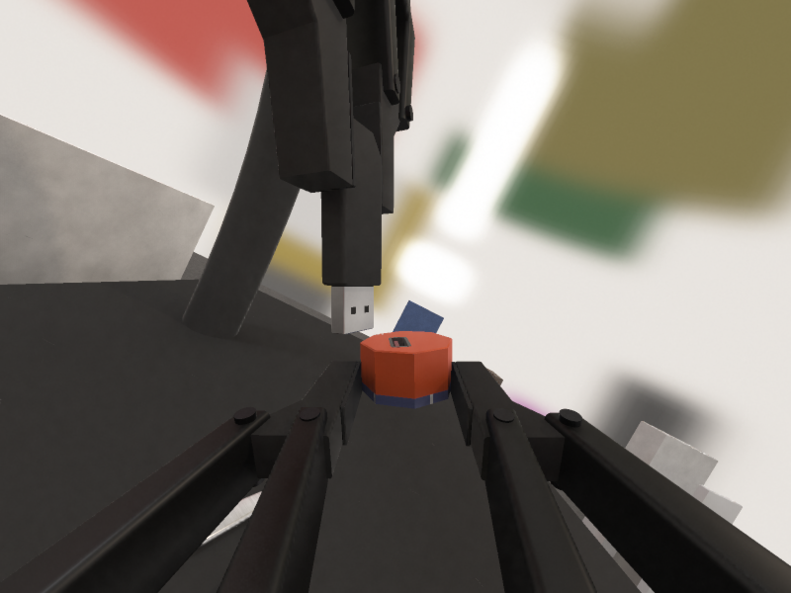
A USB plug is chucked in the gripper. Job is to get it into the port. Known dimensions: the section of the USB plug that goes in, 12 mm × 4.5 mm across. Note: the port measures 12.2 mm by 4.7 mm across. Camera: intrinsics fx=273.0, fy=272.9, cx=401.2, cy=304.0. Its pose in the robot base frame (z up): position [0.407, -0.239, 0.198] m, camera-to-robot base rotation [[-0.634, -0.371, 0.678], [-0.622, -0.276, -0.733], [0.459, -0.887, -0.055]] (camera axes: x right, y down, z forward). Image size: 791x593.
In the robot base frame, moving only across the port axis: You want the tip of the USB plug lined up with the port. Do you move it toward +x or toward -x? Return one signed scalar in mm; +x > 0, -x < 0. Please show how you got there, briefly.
Move to the right ≈ 13.6 mm, along [-0.56, -0.67, 0.48]
Move away from the viewer ≈ 21.3 mm, along [0.77, -0.64, 0.00]
x: 13.6 × -0.56 + 21.3 × 0.77 = 8.8 mm
Answer: 8.8
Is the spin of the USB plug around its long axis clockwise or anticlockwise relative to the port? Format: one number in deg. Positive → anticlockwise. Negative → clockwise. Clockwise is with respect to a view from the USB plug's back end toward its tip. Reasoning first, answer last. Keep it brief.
Across its tip, its midline runs from (347, 329) to (360, 331)
Matched to the port, that would run from (345, 330) to (362, 330)
So it's rolled about 38° clockwise
Answer: -38
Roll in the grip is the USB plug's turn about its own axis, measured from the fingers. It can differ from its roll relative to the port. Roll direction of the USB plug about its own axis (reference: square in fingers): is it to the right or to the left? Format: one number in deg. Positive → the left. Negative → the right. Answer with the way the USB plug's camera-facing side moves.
14
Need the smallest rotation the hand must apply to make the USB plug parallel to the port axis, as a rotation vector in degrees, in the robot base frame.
[-2, 0, 1]
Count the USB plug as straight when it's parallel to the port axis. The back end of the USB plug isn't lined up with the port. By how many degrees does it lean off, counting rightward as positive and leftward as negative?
+2°
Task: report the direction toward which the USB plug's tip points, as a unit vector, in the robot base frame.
[-0.31, -0.32, -0.89]
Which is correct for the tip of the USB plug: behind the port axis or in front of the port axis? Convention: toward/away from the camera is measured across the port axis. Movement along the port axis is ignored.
in front
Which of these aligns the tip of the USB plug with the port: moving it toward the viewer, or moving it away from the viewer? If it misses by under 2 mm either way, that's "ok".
away
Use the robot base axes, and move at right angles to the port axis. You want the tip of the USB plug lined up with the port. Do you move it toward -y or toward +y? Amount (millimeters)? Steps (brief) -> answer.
Move to the right ≈ 13.6 mm, along [-0.56, -0.67, 0.48]
Move away from the viewer ≈ 21.3 mm, along [0.77, -0.64, 0.00]
y: 13.6 × -0.67 + 21.3 × -0.64 = -22.7 mm
Answer: -y, 22.7 mm
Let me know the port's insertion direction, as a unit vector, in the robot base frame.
[-0.31, -0.36, -0.88]
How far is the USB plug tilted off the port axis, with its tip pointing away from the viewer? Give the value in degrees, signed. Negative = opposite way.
-2
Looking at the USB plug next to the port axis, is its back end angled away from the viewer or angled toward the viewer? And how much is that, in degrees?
away, 2°
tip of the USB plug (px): (353, 330)
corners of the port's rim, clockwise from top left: (391, 338), (403, 337), (408, 345), (394, 346)
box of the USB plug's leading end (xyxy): [330, 327, 374, 335]
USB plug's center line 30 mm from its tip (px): (353, 215)
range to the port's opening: 9.7 cm
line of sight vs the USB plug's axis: 80°
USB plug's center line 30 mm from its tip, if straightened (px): (349, 214)
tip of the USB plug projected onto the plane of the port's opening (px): (354, 362)
